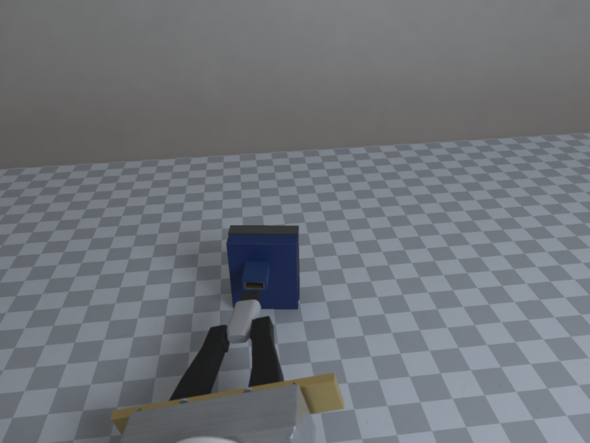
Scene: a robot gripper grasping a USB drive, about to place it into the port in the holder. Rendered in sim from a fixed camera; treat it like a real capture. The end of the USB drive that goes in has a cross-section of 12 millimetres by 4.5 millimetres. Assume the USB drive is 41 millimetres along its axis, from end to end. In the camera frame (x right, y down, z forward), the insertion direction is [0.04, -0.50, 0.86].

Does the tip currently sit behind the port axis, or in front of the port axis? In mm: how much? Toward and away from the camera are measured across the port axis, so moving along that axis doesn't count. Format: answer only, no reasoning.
Behind, 0.8 mm

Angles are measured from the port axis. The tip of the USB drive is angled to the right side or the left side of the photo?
It is angled to the right side.

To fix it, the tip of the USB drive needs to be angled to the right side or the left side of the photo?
It needs to be angled to the left side.

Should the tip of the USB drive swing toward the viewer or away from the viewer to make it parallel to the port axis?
Away

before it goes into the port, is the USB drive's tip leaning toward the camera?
yes

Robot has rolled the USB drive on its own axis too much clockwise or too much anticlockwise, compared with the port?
anticlockwise

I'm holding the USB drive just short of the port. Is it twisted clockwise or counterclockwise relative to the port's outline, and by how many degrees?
Counterclockwise, 15 degrees.

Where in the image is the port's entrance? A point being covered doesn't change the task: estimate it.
(254, 285)

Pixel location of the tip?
(252, 292)

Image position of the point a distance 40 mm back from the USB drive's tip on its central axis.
(237, 337)

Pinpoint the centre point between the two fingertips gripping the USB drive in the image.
(241, 327)

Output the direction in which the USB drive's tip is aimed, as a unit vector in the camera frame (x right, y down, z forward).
[0.15, -0.56, 0.81]

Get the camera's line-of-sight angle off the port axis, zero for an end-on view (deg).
38°

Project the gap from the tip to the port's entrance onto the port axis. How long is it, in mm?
7.0 mm

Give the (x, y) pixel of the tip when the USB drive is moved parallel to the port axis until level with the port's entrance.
(253, 286)
